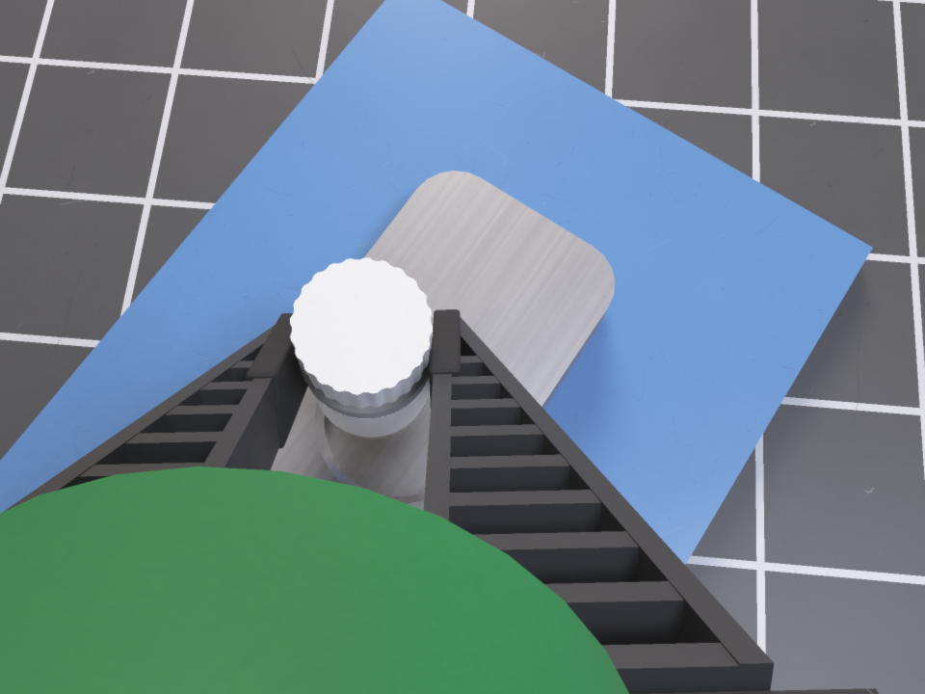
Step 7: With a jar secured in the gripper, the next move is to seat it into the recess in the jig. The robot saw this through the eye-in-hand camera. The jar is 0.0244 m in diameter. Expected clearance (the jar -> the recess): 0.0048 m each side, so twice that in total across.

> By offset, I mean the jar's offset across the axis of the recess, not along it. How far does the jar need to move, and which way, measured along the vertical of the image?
6 mm toward the bottom
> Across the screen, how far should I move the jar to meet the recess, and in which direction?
5 mm to the right
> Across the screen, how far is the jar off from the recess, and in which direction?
5 mm to the left
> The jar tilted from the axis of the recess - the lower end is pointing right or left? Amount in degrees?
3.9 deg left
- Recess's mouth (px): (399, 417)
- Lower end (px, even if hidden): (373, 383)
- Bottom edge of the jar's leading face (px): (372, 430)
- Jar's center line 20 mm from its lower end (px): (369, 362)
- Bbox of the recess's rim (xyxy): [322, 344, 476, 495]
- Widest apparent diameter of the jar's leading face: 95 px
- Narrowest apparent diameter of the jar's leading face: 92 px
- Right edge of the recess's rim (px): (476, 417)
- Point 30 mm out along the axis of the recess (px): (387, 384)
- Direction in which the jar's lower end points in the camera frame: [-0.06, 0.25, 0.97]
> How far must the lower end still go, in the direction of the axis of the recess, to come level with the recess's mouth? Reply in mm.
Unclear when looking along the axis: about 2 to 22 mm. A side view would help.
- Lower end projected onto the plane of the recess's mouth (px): (376, 391)
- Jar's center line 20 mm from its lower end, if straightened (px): (362, 358)
